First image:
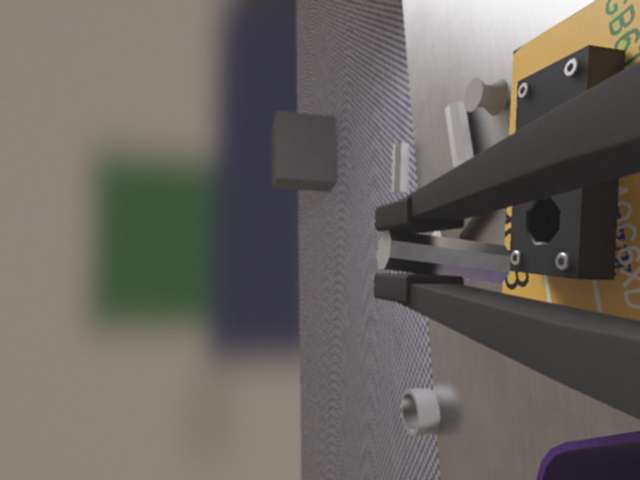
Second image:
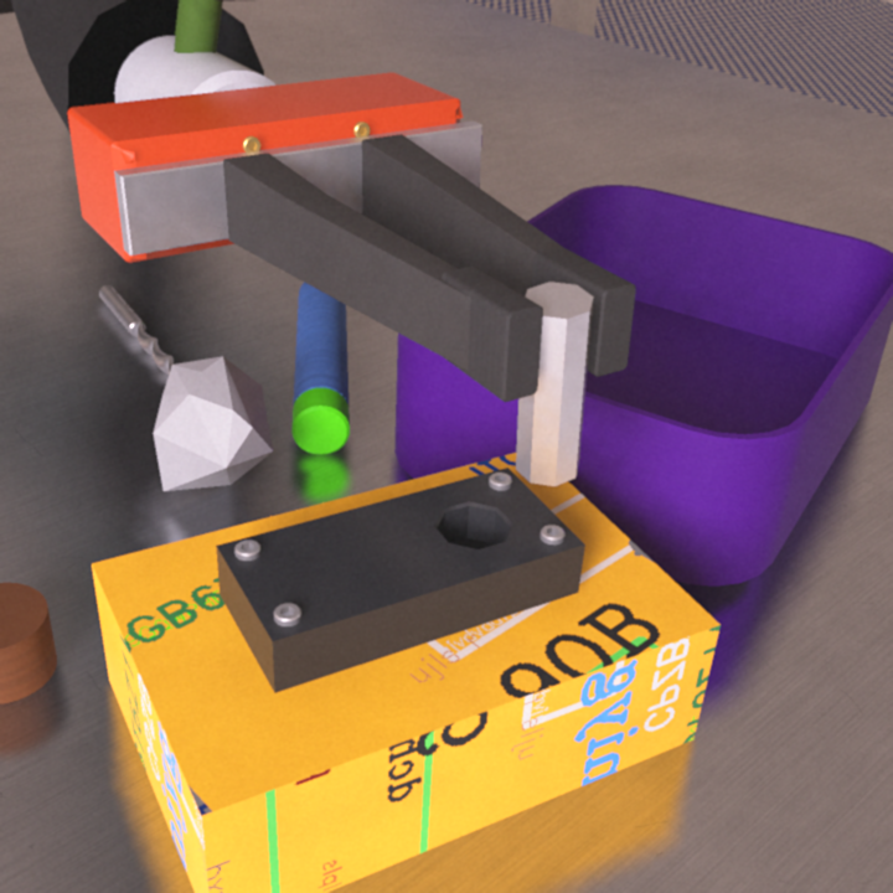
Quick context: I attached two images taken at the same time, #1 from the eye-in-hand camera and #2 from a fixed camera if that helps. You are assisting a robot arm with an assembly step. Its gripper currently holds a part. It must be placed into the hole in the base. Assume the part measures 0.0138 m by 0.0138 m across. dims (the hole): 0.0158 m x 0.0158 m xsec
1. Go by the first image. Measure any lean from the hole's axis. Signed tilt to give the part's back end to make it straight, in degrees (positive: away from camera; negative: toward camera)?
-4°

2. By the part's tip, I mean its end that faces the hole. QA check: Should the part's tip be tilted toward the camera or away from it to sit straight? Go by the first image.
The tip should be tilted 4° away from the camera.

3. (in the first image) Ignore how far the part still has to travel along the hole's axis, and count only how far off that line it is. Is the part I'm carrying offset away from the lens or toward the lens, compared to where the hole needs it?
It's offset away from the lens.

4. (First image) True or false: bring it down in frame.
False

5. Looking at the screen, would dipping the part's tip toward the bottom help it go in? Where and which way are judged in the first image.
No

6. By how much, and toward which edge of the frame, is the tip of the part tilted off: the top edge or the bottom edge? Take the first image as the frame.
5° toward the bottom edge

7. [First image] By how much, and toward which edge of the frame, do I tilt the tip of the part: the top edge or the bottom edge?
5° toward the top edge
